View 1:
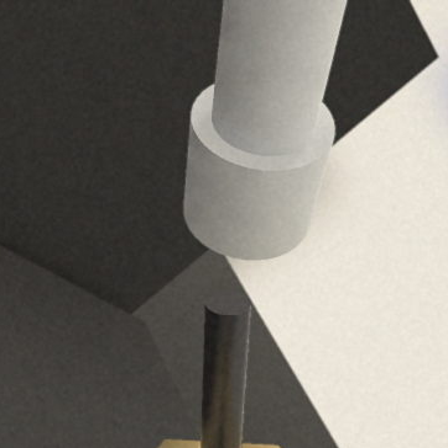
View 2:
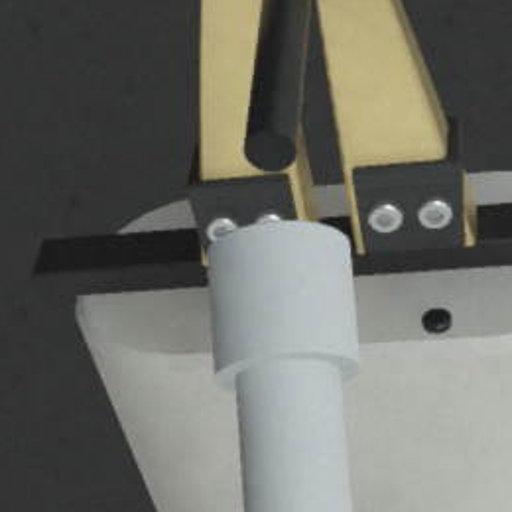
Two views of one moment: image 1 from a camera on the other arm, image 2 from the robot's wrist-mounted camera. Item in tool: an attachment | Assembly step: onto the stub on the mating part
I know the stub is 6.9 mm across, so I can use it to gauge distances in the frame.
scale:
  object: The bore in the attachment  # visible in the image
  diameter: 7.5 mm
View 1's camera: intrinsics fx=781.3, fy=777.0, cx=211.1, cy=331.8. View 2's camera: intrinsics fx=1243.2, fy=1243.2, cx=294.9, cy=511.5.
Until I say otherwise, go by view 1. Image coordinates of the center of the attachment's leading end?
(246, 213)

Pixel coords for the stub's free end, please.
(228, 303)

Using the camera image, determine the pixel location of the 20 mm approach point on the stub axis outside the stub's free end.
(234, 177)

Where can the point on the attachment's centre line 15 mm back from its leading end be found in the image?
(262, 127)

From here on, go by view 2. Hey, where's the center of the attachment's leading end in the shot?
(278, 248)

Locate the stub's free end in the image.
(270, 151)

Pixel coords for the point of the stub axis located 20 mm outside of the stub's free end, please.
(257, 270)

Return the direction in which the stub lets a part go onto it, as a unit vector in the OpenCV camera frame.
[0.07, -0.86, 0.50]

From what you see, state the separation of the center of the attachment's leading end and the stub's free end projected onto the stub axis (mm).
15.4

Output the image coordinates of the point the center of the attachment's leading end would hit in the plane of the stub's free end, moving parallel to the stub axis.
(287, 158)

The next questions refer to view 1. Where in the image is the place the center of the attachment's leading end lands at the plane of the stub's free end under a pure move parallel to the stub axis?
(241, 308)

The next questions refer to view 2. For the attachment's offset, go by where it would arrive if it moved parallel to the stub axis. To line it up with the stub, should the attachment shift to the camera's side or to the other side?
the camera's side

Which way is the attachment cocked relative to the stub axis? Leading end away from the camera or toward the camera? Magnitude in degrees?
20 degrees toward

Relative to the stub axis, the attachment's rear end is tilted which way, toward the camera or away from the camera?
away

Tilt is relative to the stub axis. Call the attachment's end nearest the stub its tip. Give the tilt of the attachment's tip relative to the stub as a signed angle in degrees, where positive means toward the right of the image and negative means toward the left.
-10°

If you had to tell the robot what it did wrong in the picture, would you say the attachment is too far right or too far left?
I'd say it's too far right.

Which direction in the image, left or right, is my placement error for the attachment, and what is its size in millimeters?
Right, 2.3 mm
